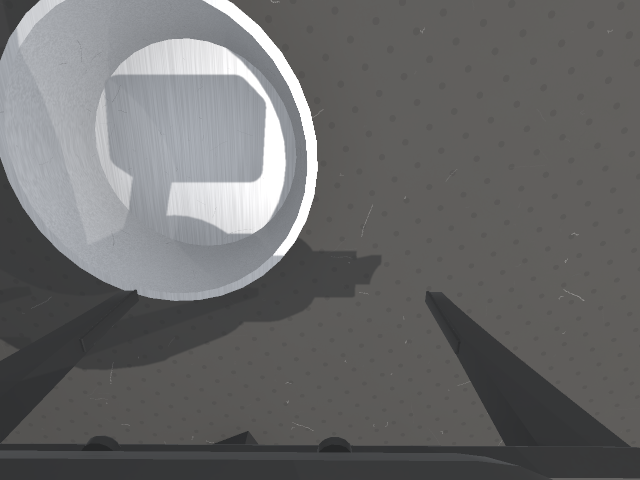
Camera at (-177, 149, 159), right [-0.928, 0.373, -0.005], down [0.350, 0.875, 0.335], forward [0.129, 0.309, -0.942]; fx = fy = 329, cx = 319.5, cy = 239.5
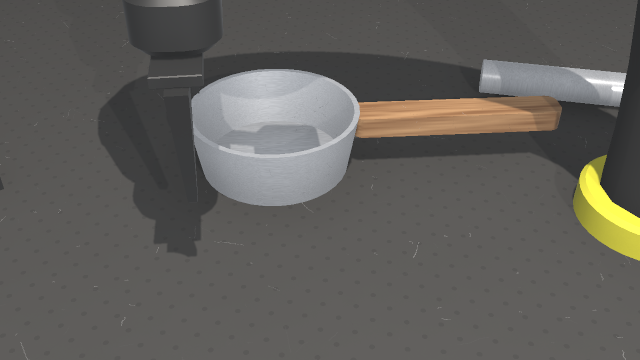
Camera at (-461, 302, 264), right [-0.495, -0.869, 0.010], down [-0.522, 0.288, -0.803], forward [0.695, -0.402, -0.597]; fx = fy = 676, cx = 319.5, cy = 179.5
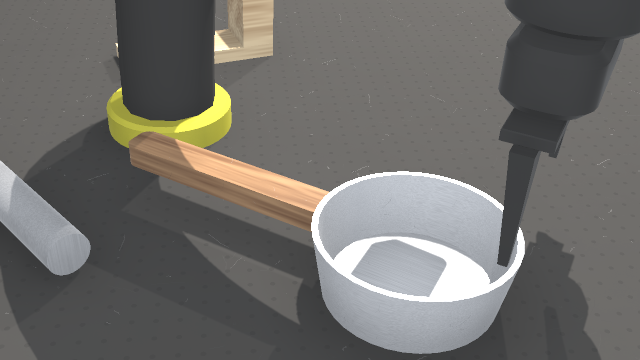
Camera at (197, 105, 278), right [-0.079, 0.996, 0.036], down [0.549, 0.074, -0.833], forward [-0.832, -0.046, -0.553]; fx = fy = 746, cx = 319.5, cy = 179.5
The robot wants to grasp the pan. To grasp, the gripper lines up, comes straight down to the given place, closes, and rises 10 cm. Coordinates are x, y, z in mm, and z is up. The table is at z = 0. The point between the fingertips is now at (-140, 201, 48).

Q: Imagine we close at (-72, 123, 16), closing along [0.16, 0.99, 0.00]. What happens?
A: A finger catches its edge, and pushes it aside.
